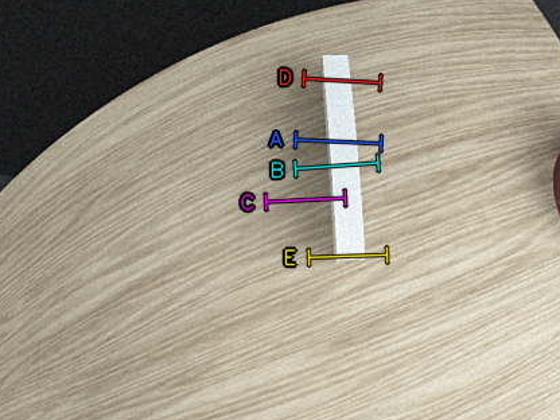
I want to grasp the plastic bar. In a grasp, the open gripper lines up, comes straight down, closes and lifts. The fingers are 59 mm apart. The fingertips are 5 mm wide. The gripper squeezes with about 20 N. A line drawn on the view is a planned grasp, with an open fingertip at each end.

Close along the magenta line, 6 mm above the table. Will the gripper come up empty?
Yes
